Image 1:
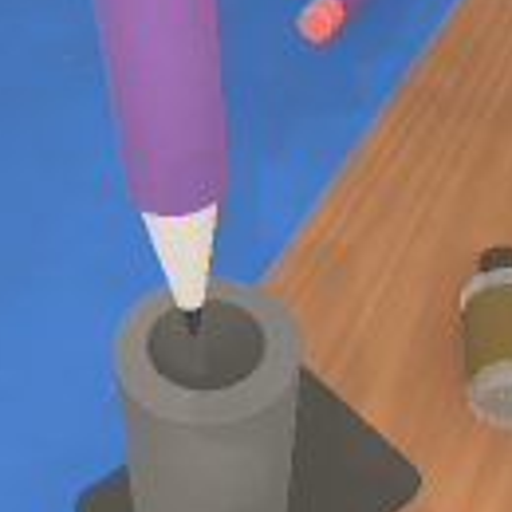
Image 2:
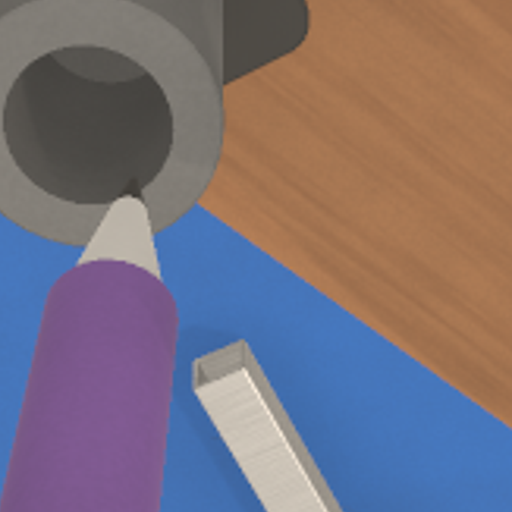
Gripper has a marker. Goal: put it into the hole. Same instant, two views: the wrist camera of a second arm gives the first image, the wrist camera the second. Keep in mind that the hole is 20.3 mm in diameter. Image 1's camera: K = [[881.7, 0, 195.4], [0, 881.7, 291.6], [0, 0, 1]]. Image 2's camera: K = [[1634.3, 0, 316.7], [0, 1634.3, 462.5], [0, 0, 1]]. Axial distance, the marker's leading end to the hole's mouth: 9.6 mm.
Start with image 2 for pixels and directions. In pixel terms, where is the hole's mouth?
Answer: (88, 127)
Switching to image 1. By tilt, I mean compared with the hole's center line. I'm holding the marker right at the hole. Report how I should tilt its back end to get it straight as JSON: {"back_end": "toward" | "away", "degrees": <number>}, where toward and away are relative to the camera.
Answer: {"back_end": "toward", "degrees": 2}
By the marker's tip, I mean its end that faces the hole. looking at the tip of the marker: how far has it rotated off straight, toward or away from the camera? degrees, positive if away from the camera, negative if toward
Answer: -2°
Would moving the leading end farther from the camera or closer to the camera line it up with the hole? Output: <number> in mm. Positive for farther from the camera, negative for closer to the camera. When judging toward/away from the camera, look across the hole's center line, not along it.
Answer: 6.0
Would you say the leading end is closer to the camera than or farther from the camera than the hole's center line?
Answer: closer
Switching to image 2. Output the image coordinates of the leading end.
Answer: (133, 182)
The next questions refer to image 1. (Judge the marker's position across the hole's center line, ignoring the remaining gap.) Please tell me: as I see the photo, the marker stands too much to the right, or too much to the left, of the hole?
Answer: Too much to the left
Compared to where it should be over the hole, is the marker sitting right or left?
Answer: left
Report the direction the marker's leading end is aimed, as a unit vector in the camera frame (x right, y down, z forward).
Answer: [0.08, 0.70, 0.71]
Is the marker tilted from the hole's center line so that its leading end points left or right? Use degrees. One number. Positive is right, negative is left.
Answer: 3
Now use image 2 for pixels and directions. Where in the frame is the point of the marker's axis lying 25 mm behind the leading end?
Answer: (115, 294)
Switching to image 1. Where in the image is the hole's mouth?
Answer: (205, 342)
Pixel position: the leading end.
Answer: (194, 333)
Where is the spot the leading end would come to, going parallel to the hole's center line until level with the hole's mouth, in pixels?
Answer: (195, 371)
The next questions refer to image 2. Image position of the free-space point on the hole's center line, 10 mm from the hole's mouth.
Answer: (82, 161)
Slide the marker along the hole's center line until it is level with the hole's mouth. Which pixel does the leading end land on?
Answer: (136, 148)
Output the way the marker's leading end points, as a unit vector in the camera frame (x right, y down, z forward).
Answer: [-0.01, -0.60, 0.80]
